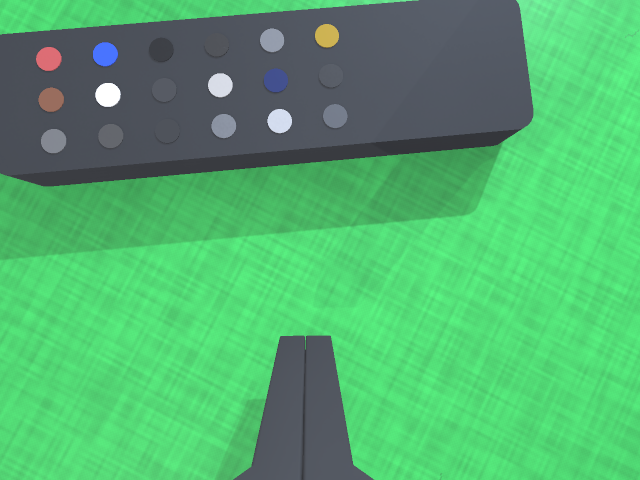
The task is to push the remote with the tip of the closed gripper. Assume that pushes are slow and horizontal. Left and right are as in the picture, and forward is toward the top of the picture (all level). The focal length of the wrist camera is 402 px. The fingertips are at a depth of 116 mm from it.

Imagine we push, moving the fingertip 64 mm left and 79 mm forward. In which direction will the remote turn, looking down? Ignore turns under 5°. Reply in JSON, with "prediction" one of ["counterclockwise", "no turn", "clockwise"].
{"prediction": "clockwise"}

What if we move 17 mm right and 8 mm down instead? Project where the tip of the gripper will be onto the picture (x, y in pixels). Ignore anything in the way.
[359, 344]
